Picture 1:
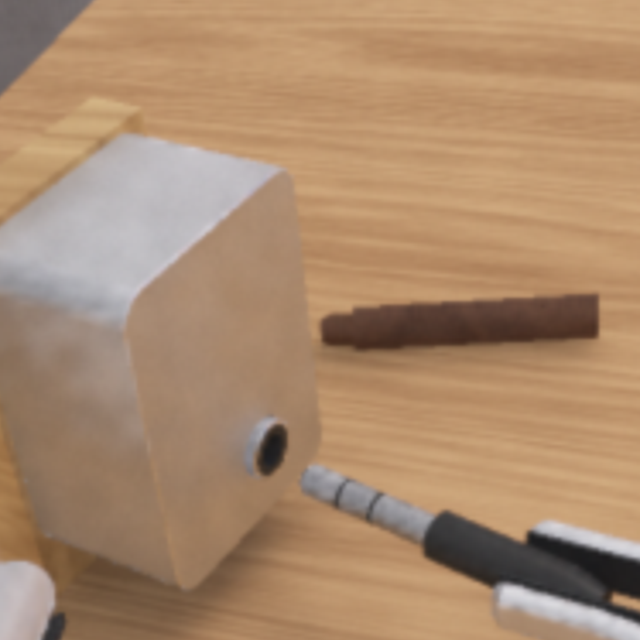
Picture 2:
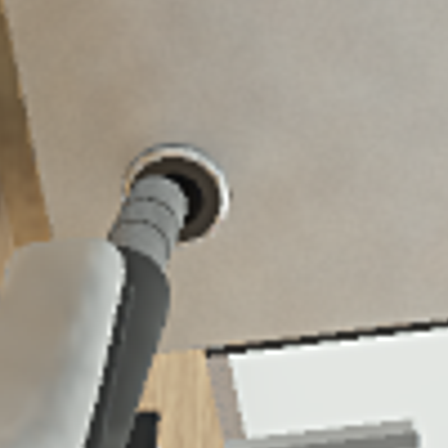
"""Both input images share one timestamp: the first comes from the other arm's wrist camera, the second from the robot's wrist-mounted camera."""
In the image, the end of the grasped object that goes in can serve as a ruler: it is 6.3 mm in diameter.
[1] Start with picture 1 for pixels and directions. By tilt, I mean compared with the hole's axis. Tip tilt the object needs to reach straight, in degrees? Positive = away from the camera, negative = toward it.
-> -4°
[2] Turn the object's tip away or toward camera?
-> toward
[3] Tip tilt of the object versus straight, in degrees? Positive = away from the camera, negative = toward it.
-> +4°
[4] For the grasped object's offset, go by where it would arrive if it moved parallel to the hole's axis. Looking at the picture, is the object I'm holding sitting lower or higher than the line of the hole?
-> lower
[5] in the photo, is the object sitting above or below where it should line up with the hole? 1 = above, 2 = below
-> 2
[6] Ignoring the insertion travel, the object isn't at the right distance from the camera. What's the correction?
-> Move it farther from the camera.
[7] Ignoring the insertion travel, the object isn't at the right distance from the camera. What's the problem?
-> It's too close to the camera.
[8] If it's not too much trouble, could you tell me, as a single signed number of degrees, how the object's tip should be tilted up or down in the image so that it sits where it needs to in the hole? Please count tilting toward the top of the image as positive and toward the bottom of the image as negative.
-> -4°
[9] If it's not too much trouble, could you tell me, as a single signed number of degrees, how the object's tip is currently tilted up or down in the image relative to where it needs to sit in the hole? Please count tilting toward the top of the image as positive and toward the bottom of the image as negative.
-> +4°
